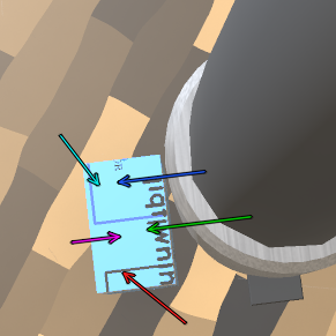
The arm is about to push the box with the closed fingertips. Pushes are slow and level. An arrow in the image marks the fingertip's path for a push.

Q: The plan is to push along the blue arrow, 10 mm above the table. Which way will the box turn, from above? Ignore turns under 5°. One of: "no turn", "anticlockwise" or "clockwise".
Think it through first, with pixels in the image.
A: The push goes from [204, 171] to [119, 182].
In the image, it goes mostly left.
The center of mass is at [133, 228]. Projected to the push's height, it's at [136, 231].
The push's line passes above the center of mass.
Pushing left, above the center of mass, turns it counterclockwise.
Answer: anticlockwise
